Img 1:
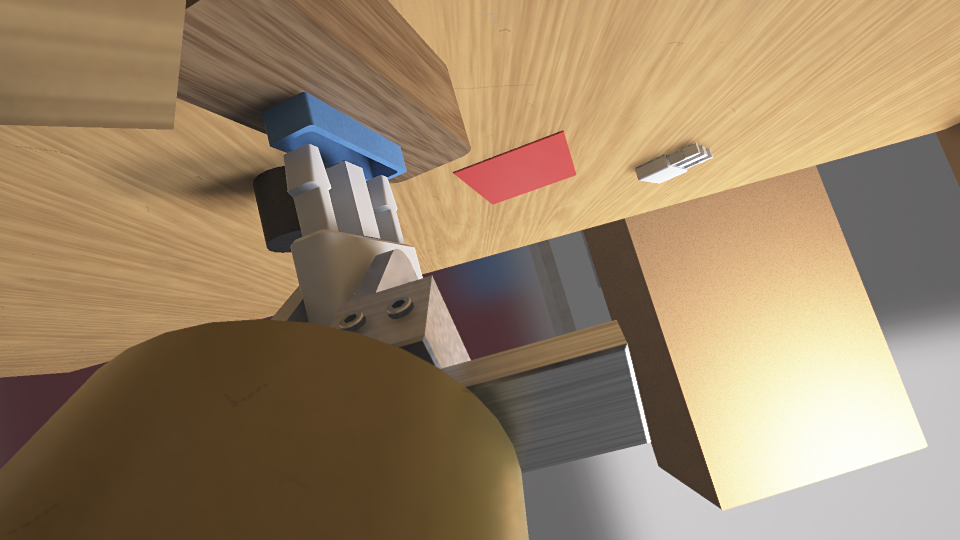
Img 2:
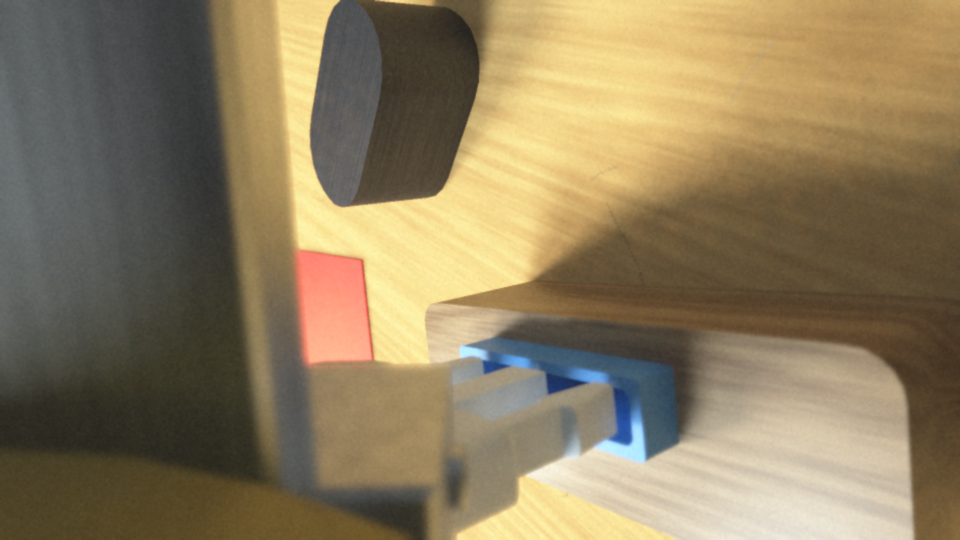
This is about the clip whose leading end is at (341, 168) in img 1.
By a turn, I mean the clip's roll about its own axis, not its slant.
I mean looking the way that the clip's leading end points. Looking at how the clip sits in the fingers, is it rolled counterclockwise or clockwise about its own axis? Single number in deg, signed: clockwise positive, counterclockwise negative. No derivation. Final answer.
-10
